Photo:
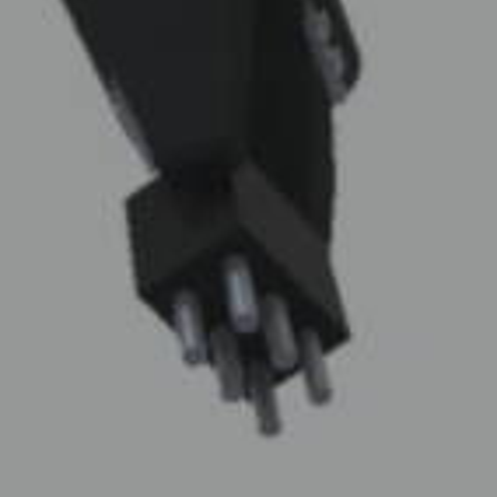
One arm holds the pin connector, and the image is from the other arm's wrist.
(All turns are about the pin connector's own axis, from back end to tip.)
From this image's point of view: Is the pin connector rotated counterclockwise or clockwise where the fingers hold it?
Counterclockwise

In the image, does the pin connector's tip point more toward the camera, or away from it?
Toward
